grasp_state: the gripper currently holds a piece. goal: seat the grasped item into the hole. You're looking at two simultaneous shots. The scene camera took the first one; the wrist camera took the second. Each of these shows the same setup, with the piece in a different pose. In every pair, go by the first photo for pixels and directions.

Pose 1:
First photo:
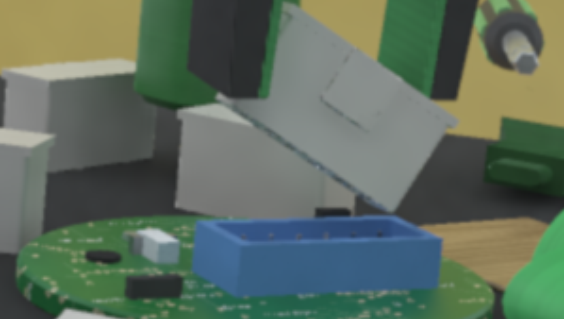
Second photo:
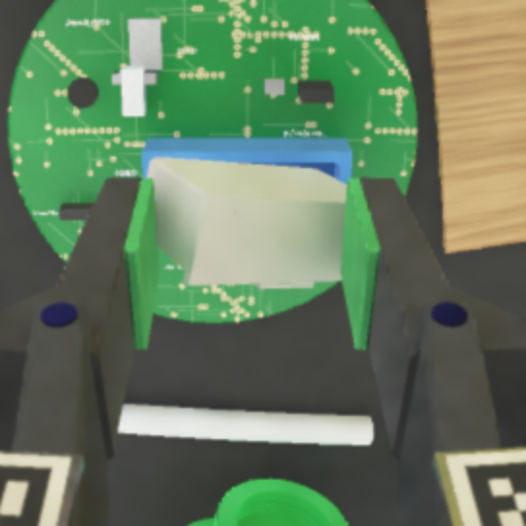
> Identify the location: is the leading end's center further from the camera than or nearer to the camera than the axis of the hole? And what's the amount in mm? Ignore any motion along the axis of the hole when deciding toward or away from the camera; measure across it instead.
2.7 mm further
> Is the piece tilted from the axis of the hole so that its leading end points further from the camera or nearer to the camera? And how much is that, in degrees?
15° nearer
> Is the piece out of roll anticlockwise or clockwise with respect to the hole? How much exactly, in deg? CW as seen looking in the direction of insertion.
14° clockwise
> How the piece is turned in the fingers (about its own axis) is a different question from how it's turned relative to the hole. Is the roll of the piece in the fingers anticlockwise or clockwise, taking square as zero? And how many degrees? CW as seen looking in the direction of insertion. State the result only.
15° clockwise
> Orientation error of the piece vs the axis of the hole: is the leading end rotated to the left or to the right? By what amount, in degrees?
28° left
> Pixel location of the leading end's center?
(303, 156)
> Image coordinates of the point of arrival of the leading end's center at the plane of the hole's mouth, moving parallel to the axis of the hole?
(297, 224)

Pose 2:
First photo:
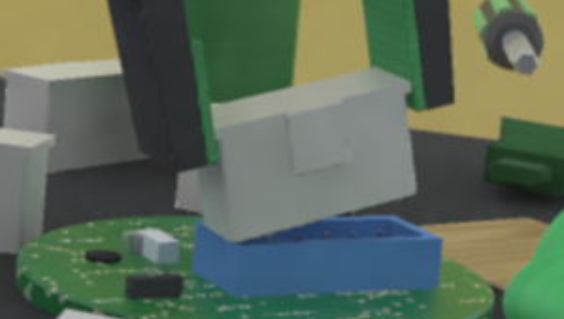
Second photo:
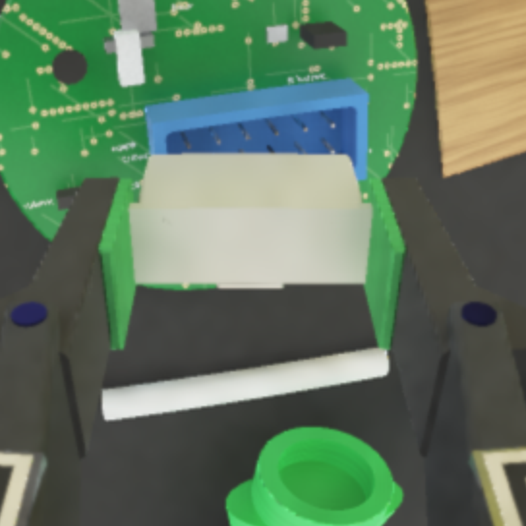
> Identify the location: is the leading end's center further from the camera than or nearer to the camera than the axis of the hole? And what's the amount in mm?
6.3 mm nearer
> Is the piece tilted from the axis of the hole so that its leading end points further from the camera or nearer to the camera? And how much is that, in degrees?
7° further
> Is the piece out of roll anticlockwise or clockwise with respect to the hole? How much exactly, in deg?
3° clockwise
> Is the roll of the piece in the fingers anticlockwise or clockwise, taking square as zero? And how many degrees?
0°
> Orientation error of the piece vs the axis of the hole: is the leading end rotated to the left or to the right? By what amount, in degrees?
12° right
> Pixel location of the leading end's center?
(311, 209)
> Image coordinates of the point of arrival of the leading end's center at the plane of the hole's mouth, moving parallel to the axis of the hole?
(309, 236)

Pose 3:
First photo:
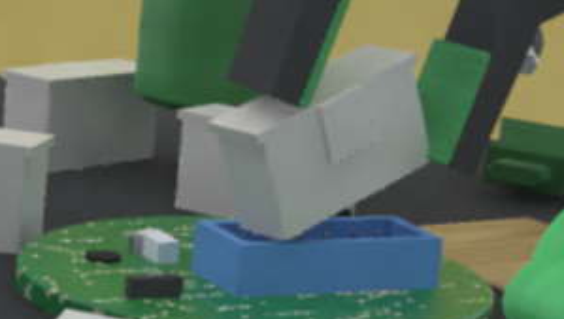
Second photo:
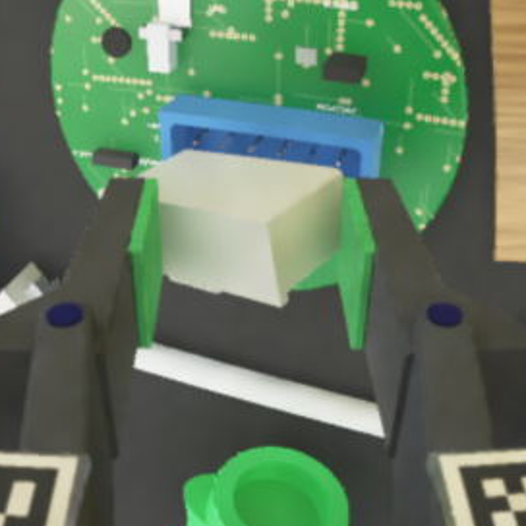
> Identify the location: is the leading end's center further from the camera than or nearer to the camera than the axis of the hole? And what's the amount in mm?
0.3 mm further
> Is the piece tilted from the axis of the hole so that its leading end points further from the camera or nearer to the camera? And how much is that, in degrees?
12° further
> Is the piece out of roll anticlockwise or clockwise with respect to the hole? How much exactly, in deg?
12° anticlockwise
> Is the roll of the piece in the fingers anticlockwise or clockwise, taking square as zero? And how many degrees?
13° anticlockwise
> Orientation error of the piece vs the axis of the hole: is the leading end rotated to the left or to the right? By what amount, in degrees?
17° right
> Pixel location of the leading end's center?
(337, 193)
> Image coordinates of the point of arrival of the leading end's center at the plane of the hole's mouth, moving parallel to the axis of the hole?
(334, 230)
